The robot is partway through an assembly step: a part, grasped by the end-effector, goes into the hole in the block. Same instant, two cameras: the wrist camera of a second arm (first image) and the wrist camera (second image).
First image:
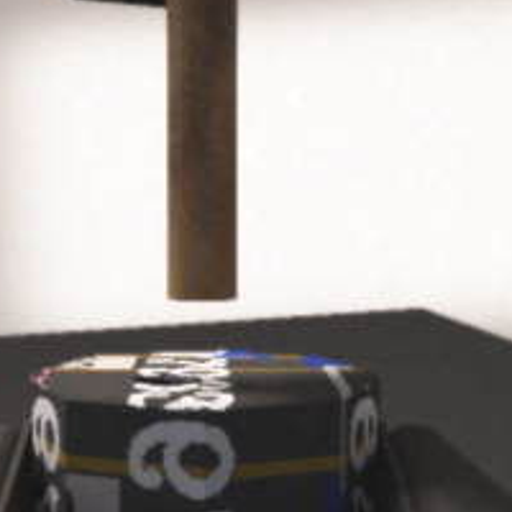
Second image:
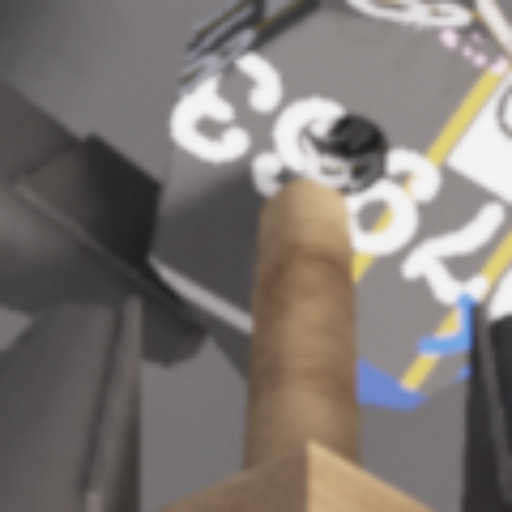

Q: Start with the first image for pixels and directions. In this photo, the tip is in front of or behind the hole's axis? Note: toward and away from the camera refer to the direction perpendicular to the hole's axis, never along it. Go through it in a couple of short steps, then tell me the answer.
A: The first image: tip at (202, 299), hole at (167, 379)
The second image: tip at (306, 222), hole at (345, 156)
Let g be the gap along the axis, d the offset away from the first image's camera, and s the offset to the right in the first image
s ≈ 3.1 mm
In the first image it looks 7.2 mm out along the axis: 0.99 g + 0.16 d = 7.2
In the second image it looks -2.9 mm across the axis (right is positive): 0.83 d - 0.56 s = -2.9
Solving: g = 7.5 mm, d = -1.4 mm
Final answer: in front

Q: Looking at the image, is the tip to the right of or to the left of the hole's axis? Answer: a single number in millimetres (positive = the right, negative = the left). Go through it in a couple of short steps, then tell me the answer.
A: Tip at (202, 299), hole at (167, 379)
Gap along the axis ≈ 7.6 mm
Pushed straight in, it lands at (202, 382)
Its miss has a component of 34.3 px to the right
Scale that way ≈ 10.92 px/mm
Offset = 34.3 / 10.92 = 3.1 mm
Final answer: 3.1
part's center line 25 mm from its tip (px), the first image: (202, 25)
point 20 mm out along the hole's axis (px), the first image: (168, 163)
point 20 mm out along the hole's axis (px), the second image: (349, 276)
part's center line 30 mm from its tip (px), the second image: (302, 449)
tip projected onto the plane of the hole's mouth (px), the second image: (307, 179)

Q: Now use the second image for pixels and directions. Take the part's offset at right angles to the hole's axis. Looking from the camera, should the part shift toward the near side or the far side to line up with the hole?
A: Near side

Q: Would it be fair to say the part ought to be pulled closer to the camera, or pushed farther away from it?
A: pulled
